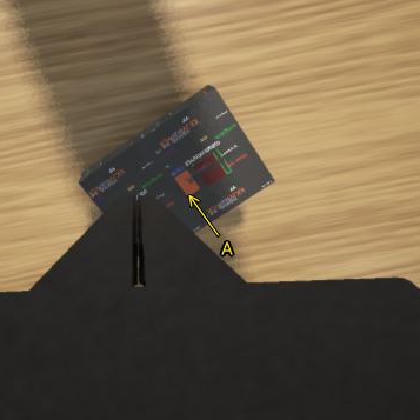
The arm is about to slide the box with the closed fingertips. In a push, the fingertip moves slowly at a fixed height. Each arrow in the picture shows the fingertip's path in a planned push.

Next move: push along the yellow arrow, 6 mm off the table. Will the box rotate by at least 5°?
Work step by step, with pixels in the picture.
The push goes from [218, 235] to [189, 196].
In the picture, it goes mostly up.
The center of mass is at [175, 176].
The push's line passes through the center of mass.
Pushing up, through the center of mass, slides it with almost no turn.
Answer: No.
